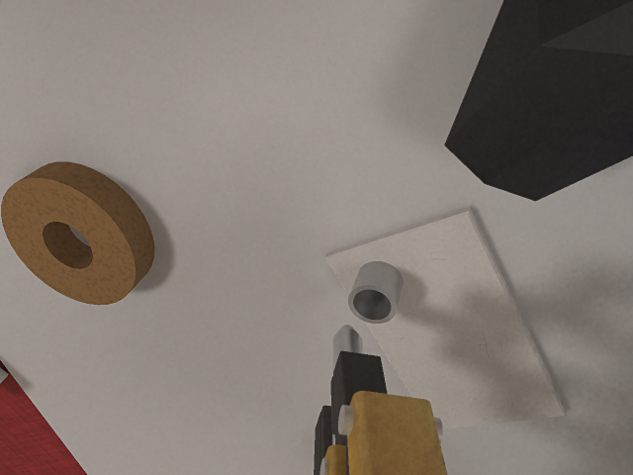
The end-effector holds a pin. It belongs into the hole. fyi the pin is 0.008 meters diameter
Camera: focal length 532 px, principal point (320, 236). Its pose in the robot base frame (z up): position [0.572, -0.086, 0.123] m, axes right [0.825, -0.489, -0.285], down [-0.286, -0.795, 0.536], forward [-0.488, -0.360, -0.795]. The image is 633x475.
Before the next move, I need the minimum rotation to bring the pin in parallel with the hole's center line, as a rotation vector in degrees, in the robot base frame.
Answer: [-6, -15, 0]
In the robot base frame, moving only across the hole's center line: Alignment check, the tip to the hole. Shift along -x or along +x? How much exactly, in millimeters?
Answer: 7.4 mm +x
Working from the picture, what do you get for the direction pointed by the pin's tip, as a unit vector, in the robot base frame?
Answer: [-0.25, 0.10, -0.96]
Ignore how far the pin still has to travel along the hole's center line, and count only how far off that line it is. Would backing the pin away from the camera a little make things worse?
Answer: Yes
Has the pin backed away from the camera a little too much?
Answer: Yes
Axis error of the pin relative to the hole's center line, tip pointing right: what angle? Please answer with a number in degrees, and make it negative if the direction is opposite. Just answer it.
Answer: -15
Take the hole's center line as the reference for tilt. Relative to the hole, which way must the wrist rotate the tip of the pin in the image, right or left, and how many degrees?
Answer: Right, 15 degrees
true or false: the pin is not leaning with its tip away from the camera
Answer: false
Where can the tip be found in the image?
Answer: (346, 329)
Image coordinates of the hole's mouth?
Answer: (372, 304)
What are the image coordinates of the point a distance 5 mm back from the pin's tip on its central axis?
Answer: (347, 342)
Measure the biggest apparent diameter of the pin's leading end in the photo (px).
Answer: 13
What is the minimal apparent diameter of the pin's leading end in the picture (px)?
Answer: 10
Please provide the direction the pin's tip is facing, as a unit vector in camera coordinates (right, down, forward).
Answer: [0.01, -0.52, 0.85]
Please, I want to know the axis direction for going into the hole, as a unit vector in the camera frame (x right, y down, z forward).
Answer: [0.28, -0.54, 0.80]
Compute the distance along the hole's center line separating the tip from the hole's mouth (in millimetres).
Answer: 5.7
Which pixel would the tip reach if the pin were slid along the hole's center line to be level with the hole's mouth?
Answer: (351, 316)
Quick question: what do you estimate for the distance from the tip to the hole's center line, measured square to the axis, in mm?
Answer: 7.7
